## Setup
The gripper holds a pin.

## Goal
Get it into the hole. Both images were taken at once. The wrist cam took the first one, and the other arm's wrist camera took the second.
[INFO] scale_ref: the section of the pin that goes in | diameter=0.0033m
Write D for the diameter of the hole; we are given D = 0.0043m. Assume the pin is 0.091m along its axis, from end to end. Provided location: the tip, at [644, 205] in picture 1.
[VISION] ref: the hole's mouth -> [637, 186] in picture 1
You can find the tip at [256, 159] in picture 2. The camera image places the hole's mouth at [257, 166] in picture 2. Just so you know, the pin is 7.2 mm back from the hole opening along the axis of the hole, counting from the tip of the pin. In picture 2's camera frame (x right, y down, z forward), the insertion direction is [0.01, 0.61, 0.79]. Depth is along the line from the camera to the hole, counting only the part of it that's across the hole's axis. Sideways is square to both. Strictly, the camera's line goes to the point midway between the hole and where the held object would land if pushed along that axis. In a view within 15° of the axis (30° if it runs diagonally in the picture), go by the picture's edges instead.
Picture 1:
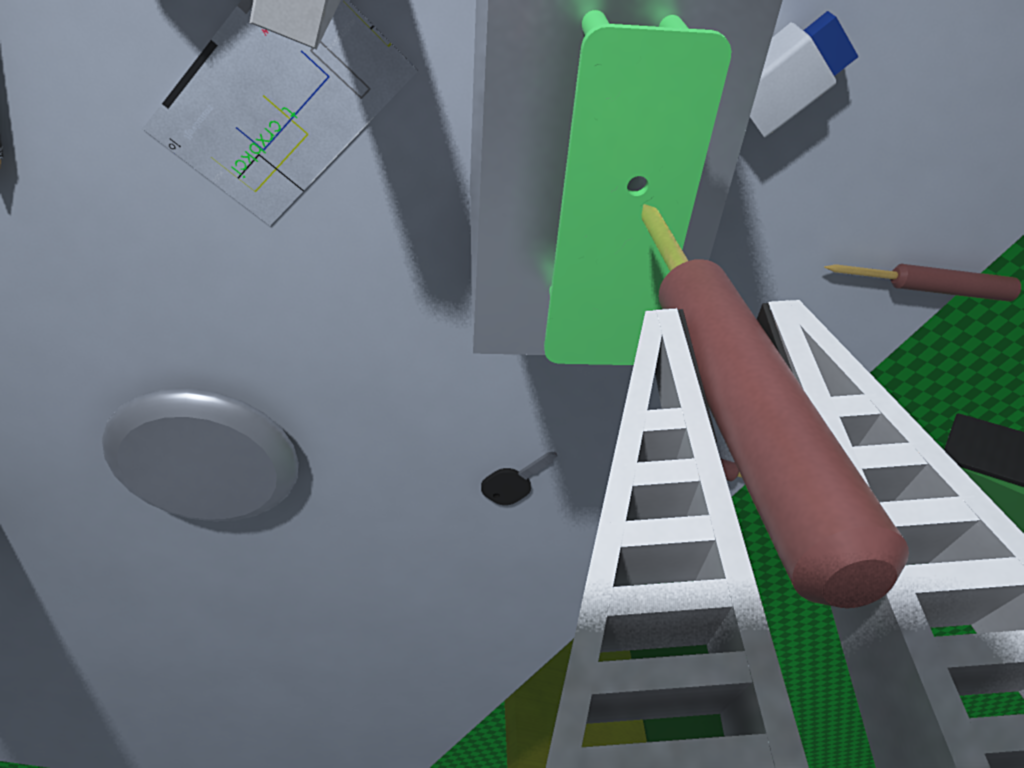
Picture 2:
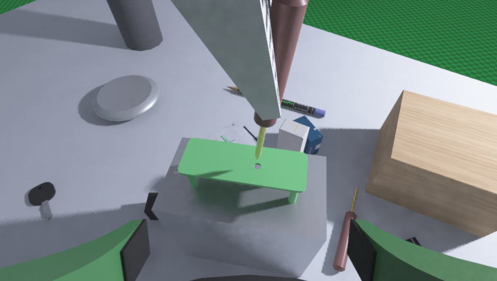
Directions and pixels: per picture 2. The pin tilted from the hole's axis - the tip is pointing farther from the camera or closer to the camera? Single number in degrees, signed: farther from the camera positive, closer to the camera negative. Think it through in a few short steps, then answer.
Tip at [256, 159]
50 mm back along its center line: [270, 94]
If it were straight, that would be at [257, 92]
The difference has a component of 1.6 px closer to the camera
At about 1.64 px/mm, that's 1.6 / 1.64 = 1.0 mm
Its rear end leans asin(1.0 / 50) = 1° that way, so its tip points farther from the camera
Answer: 1

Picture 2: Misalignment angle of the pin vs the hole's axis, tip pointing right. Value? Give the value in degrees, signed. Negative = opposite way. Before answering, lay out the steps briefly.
Tip at [256, 159]
50 mm back along its center line: [270, 94]
If it were straight, that would be at [257, 92]
The difference has a component of 12.2 px right
At about 2.41 px/mm, that's 12.2 / 2.41 = 5.1 mm
Its rear end leans asin(5.1 / 50) = 6° that way, so its tip points left
Answer: -6

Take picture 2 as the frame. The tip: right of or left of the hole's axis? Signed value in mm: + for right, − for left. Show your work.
Tip at [256, 159], hole at [257, 166]
Gap along the axis ≈ 7.2 mm
Pushed straight in, it lands at [256, 166]
Its miss has a component of 0.9 px left
Scale that way ≈ 1.7 px/mm
Offset = 0.9 / 1.7 = 0.5 mm
Answer: -0.5
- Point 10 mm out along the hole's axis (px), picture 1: [647, 209]
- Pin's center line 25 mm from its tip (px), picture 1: [676, 262]
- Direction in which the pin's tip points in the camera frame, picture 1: [-0.06, -0.57, 0.82]
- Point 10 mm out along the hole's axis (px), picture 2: [257, 156]
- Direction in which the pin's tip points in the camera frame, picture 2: [-0.09, 0.59, 0.80]
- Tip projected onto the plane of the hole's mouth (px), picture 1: [637, 188]

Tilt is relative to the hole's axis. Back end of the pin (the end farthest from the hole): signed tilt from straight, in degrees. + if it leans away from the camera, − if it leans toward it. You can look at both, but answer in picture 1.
-5°

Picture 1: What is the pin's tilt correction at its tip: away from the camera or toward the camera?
The tip needs 5° toward the camera.
